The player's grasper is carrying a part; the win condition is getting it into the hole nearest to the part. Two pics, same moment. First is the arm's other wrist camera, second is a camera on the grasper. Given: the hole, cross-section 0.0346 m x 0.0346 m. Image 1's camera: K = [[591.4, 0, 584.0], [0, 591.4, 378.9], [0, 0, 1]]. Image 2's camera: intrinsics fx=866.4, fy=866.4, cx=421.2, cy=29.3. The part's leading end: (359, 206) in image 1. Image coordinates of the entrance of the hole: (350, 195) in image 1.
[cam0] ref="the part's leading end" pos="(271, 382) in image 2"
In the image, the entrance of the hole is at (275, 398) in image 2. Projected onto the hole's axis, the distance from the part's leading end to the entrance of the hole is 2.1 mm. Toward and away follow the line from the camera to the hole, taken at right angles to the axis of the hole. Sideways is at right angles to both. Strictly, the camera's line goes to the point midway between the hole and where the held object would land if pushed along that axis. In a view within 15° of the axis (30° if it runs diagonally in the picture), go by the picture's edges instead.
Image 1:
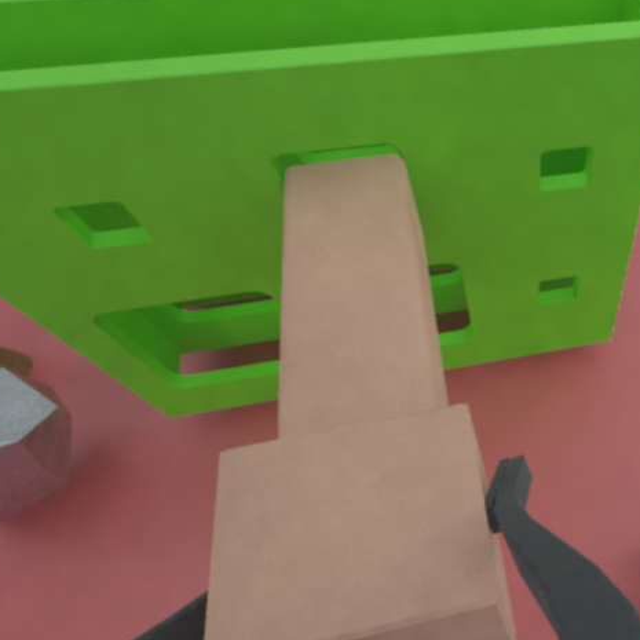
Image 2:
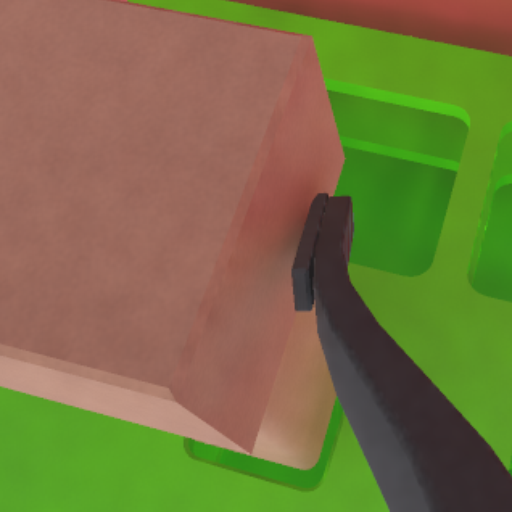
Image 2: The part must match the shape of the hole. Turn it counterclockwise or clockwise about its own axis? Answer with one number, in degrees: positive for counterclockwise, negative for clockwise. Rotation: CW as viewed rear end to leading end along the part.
-0.9
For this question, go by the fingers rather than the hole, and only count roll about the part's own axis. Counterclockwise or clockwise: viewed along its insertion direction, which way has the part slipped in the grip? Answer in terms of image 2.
It has slipped clockwise in the grip.
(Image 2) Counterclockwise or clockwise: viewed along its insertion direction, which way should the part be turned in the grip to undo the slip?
It should be turned counterclockwise in the grip.
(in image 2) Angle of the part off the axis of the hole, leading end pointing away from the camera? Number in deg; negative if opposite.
4.7
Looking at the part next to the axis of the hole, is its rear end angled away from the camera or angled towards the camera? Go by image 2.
Towards
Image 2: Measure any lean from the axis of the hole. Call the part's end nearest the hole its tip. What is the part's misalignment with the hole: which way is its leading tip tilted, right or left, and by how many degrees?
Right, 4.6 degrees
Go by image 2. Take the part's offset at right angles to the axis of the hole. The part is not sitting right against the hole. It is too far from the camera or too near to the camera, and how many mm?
Too far from the camera, by 3.1 mm.
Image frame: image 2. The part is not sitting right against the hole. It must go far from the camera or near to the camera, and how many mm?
Near to the camera, by 3.1 mm.
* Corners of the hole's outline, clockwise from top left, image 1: (268, 158), (396, 144), (417, 226), (310, 240)
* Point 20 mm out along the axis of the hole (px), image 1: (355, 246)
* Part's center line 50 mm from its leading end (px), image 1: (368, 330)
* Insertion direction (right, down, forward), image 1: [-0.24, -0.88, 0.42]
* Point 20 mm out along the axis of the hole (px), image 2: (262, 370)
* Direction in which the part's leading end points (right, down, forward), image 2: [0.04, 0.55, 0.83]
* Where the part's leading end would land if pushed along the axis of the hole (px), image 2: (272, 385)
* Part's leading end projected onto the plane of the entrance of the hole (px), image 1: (358, 201)
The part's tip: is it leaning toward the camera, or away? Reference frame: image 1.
away
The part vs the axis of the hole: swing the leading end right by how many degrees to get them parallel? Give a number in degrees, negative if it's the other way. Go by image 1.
-1.2
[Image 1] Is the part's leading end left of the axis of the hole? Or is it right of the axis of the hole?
Right
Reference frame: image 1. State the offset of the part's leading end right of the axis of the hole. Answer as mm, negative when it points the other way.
2.2
